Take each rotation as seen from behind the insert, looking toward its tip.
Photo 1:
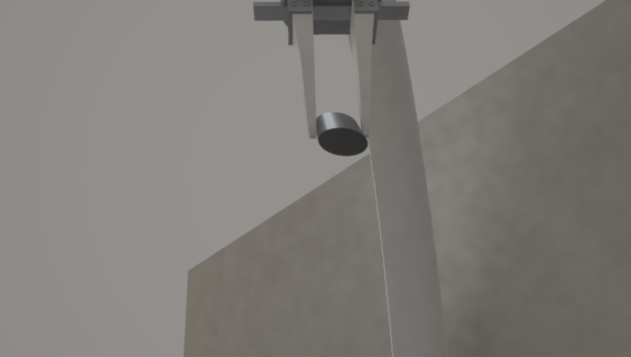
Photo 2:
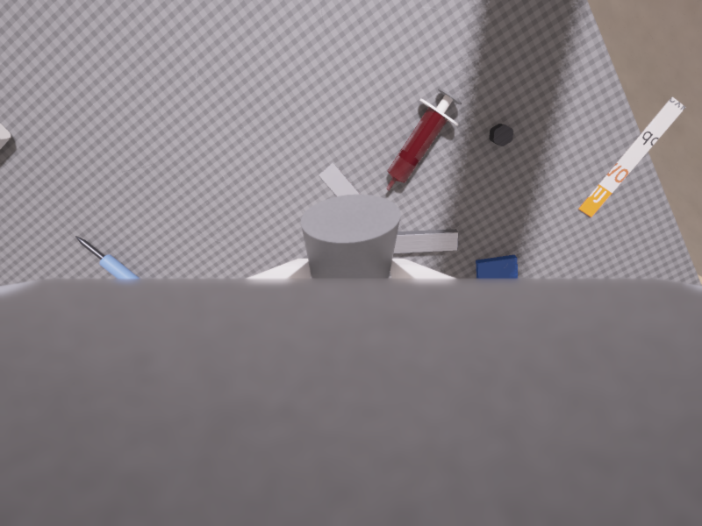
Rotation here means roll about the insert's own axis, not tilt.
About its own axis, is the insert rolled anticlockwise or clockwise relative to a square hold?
anticlockwise
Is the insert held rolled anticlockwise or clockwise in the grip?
anticlockwise
